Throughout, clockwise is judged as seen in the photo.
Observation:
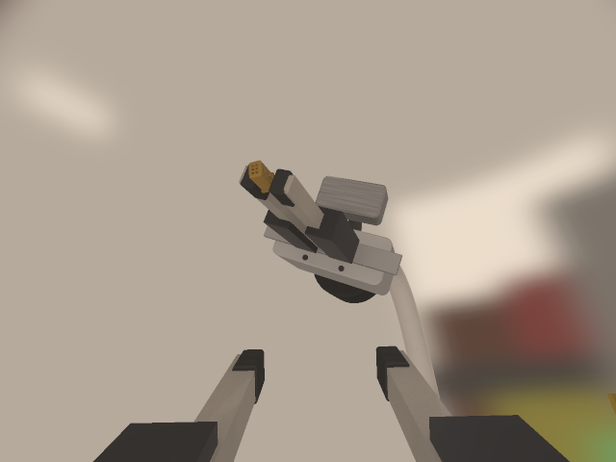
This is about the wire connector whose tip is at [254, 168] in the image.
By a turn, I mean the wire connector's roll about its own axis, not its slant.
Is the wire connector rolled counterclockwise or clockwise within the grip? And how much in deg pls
counterclockwise, 26 deg
